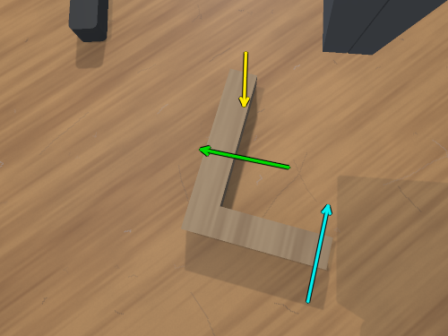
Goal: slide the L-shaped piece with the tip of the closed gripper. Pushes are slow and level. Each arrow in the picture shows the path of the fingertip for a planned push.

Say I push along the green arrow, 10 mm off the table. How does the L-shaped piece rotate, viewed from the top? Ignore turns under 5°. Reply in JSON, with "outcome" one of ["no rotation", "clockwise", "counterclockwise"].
{"outcome": "counterclockwise"}
